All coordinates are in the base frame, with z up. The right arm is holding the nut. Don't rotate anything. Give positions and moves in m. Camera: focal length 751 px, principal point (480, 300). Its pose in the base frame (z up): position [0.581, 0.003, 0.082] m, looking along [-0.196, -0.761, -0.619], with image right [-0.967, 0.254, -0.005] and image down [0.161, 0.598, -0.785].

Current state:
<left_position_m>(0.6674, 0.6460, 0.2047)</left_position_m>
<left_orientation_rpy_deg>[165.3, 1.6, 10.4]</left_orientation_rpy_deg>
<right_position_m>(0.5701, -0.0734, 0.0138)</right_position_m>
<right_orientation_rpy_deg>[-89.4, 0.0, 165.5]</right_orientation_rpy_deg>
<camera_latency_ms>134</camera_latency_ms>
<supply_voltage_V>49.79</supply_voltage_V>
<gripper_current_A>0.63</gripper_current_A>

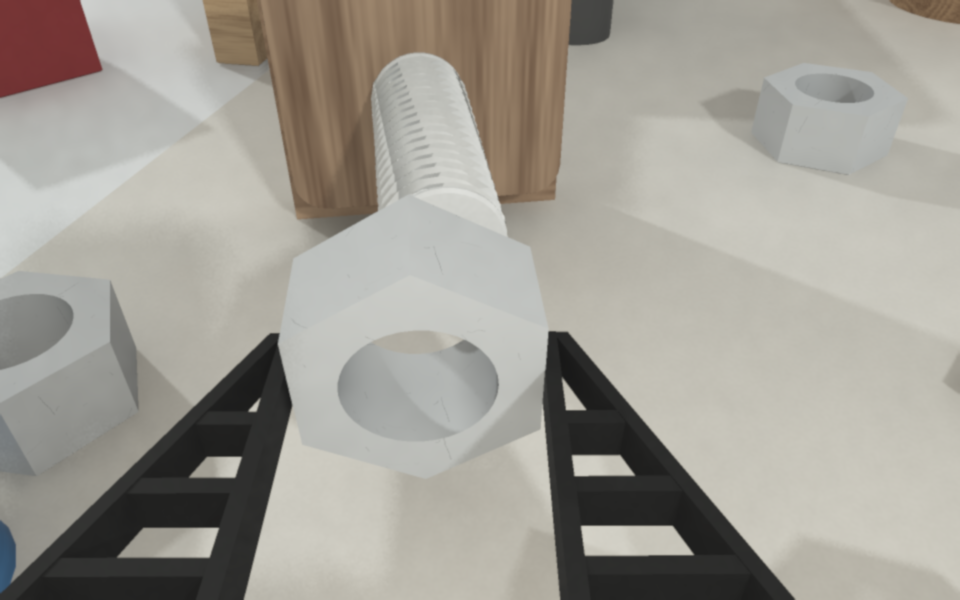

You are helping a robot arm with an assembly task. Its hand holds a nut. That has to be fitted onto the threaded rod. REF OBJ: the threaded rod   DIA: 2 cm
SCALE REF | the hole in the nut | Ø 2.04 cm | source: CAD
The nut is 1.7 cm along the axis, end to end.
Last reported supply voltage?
49.79 V
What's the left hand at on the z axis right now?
0.2047
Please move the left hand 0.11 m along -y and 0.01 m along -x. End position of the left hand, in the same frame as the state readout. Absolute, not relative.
(0.6574, 0.5360, 0.2047)
